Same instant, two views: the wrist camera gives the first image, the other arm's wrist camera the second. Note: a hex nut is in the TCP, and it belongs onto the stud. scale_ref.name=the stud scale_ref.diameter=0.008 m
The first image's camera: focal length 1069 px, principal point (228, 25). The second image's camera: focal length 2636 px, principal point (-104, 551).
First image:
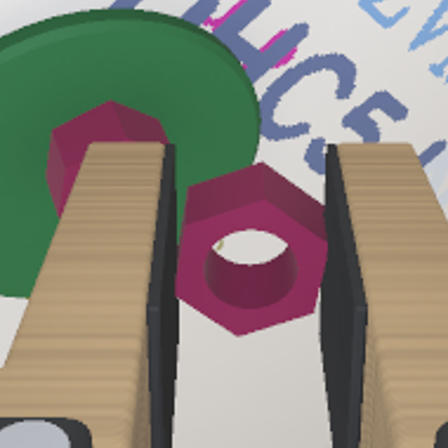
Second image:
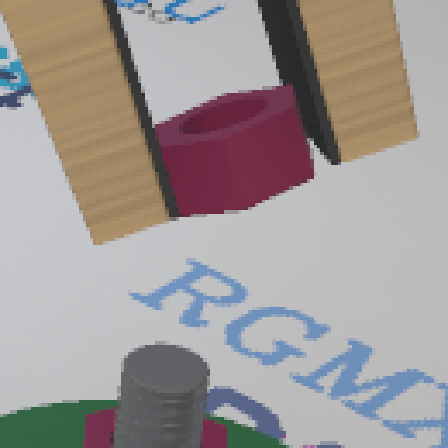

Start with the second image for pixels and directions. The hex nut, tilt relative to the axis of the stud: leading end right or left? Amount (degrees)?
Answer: right, 23.5 degrees
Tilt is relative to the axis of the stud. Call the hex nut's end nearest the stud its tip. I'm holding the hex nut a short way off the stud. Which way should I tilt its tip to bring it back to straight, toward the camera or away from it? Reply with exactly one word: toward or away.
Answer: away
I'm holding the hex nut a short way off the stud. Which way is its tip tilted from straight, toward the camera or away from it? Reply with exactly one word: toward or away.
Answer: toward
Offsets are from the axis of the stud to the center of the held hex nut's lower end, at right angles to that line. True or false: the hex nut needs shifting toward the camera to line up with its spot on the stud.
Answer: True
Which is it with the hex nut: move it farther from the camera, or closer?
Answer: Move it closer to the camera, 13.4 mm.
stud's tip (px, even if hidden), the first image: (138, 241)
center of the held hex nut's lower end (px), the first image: (249, 227)
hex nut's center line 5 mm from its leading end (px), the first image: (250, 258)
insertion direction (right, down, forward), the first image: [-0.34, -0.59, 0.73]
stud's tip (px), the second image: (166, 365)
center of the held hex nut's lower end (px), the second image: (244, 186)
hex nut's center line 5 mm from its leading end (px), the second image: (228, 134)
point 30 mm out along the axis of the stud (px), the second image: (208, 57)
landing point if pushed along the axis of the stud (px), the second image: (228, 294)
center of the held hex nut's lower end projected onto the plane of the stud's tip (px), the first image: (209, 147)
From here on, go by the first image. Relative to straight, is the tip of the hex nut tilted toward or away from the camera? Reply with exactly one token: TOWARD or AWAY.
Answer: AWAY
